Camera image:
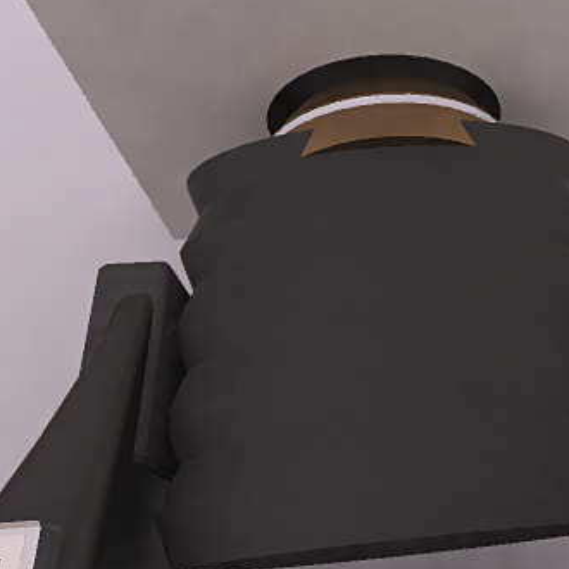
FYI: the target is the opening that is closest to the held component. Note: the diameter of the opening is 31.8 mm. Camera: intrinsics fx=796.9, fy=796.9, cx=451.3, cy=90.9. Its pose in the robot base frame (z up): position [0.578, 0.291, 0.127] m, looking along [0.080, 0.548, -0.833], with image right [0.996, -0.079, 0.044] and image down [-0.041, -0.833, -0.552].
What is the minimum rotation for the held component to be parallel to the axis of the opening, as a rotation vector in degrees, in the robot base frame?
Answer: [0, 0, -1]
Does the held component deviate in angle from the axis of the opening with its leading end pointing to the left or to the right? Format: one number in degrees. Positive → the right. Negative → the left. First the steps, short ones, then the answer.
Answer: Leading end at [387, 130]
30 mm back along its center line: [400, 358]
If it were straight, that would be at [396, 358]
The difference has a component of 4.7 px to the right
At about 8.86 px/mm, that's 4.7 / 8.86 = 0.5 mm
Its back end leans asin(0.5 / 30) = 1° that way, so its leading end points to the left
=> -1
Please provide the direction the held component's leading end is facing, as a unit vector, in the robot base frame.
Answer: [-0.02, 1.00, 0.01]
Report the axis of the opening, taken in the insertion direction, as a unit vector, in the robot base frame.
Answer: [0.00, 1.00, 0.00]
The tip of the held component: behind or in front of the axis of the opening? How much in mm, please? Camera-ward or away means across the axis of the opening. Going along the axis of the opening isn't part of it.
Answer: In front, 1.5 mm
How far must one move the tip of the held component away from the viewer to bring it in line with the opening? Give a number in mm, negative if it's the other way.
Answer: 1.5
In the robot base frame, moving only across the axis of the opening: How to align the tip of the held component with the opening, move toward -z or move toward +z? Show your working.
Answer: Move to the right ≈ -0.2 mm, along [1.00, 0.00, 0.00]
Move away from the viewer ≈ 1.5 mm, along [0.00, 0.00, -1.00]
z: -0.2 × 0.0 + 1.5 × -1.0 = -1.5 mm
=> -z
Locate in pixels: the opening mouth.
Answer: [385, 123]
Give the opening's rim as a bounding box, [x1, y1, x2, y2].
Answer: [266, 54, 500, 177]
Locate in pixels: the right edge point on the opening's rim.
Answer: [500, 118]
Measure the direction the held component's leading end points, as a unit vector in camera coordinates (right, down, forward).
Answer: [-0.10, -0.84, 0.54]
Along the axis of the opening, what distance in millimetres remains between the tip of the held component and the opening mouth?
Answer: 2.1 mm
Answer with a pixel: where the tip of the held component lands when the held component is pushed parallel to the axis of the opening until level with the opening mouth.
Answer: [386, 117]
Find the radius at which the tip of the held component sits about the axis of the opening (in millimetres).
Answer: 1.5 mm
